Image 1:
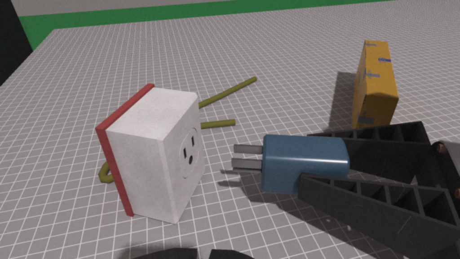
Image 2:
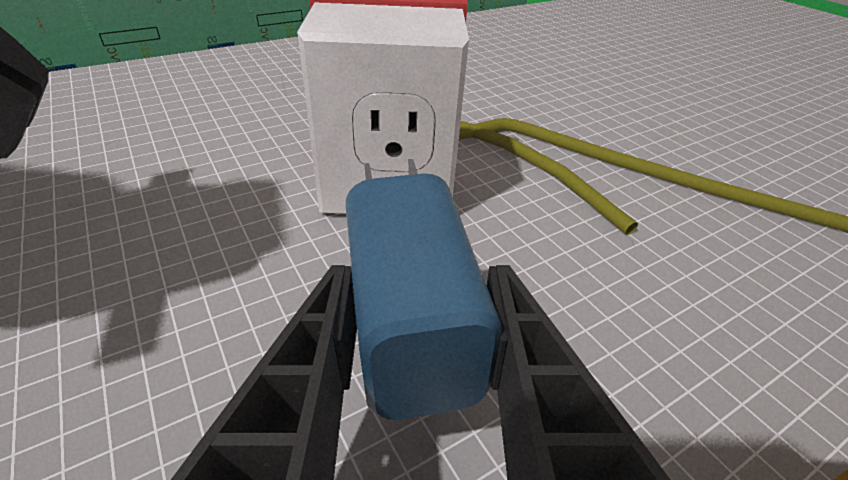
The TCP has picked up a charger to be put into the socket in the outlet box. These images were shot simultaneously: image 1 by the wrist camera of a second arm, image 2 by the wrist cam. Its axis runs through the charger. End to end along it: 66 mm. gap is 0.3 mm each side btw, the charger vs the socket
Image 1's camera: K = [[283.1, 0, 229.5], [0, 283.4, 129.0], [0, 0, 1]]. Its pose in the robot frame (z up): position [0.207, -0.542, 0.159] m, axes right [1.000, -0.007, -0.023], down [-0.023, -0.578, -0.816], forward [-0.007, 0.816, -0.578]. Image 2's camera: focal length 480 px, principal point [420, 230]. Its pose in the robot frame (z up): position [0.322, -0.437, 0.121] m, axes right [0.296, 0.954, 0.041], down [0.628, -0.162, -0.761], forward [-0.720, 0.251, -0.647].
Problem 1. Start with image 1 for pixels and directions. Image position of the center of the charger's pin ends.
[232, 161]
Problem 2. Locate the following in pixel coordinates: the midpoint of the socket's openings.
[189, 153]
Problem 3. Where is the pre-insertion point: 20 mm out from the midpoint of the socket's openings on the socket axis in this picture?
[218, 158]
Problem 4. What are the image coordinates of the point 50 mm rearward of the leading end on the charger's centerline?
[313, 166]
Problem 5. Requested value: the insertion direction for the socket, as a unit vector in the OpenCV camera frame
[-0.96, -0.15, 0.25]
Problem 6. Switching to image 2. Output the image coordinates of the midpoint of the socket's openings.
[393, 134]
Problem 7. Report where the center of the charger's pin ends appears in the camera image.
[389, 184]
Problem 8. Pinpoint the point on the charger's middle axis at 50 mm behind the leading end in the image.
[418, 312]
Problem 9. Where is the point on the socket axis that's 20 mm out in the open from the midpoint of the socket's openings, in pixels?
[391, 166]
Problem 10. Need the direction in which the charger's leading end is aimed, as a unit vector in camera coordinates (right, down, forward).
[-0.17, -0.64, 0.75]
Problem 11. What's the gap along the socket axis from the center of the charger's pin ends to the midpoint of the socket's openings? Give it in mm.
29.5 mm
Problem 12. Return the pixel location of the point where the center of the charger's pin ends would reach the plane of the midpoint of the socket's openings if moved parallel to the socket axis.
[394, 135]
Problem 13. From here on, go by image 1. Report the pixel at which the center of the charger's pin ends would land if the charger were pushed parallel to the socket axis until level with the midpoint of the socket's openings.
[189, 153]
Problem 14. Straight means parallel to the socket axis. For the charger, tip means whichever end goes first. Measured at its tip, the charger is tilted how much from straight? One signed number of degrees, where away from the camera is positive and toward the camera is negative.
-7°
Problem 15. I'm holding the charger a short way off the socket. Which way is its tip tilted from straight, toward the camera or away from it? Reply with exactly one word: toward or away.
toward
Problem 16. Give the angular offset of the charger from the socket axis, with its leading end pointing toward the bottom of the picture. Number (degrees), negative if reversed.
7
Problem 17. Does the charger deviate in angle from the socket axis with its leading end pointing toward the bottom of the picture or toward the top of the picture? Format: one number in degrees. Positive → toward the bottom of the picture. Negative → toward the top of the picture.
7
